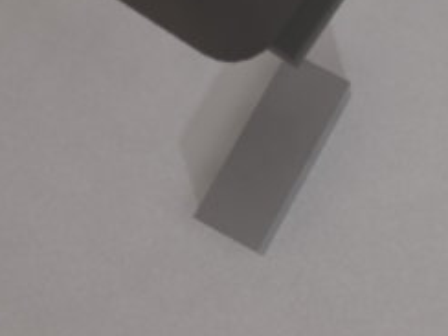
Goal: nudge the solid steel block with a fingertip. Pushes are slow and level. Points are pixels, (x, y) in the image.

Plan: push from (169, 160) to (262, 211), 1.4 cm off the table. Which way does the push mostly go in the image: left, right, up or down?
right

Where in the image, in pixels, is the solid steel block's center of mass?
(275, 154)

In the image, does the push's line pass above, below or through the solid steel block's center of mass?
Below it

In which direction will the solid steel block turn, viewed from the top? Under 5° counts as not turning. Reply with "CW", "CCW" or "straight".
CCW
